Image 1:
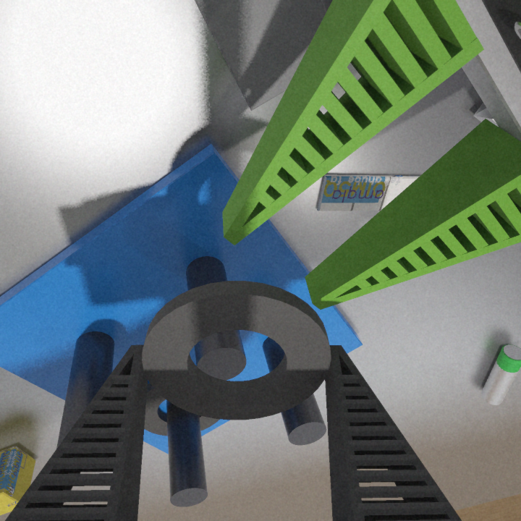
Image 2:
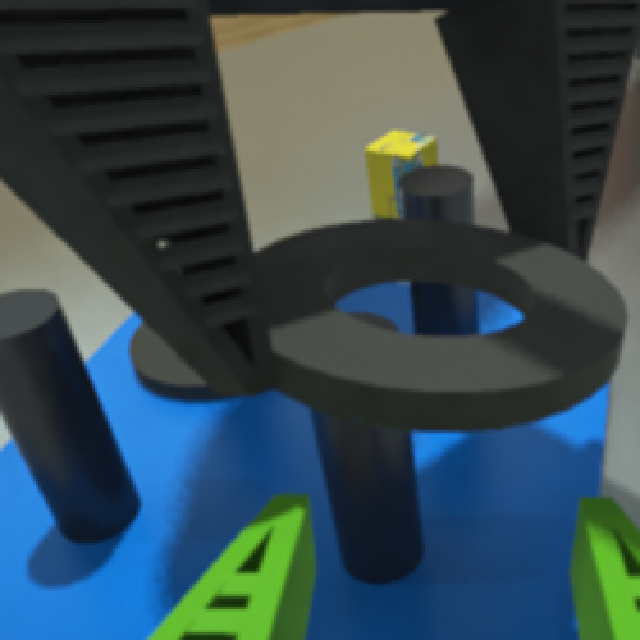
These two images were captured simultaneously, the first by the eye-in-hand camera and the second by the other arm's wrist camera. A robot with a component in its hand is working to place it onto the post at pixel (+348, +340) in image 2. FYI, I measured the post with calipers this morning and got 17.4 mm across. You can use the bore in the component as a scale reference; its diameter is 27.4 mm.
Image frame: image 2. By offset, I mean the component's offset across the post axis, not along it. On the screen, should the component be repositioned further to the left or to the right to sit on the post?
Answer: It should be repositioned further to the left.

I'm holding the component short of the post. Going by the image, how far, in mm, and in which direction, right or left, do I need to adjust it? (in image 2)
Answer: 12 mm, left

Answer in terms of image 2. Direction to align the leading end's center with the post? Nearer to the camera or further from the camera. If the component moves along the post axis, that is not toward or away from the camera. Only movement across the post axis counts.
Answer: further

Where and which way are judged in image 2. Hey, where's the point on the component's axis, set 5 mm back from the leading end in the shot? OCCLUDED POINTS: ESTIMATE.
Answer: (431, 289)

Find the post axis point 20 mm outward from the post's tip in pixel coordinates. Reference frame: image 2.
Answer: (331, 232)

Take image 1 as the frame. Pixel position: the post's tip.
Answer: (221, 365)

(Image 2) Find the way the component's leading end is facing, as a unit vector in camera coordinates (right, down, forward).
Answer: [-0.08, 0.87, 0.49]

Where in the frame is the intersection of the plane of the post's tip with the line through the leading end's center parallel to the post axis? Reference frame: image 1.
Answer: (229, 312)

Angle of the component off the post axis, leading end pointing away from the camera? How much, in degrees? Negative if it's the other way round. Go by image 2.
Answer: -6

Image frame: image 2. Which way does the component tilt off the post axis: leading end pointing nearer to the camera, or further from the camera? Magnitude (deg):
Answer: nearer, 6°

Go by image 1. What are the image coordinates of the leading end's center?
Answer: (237, 350)

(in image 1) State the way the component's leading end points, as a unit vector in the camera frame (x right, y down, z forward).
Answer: [-0.03, -0.59, 0.81]

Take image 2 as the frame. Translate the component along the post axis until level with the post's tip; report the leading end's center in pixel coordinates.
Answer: (436, 412)

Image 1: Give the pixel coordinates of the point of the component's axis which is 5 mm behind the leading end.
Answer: (237, 364)

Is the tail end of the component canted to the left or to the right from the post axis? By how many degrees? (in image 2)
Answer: right, 8°

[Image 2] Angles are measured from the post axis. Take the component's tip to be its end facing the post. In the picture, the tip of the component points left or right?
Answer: left

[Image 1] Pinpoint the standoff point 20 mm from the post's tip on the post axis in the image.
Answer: (230, 415)

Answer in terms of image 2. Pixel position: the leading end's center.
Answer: (428, 323)
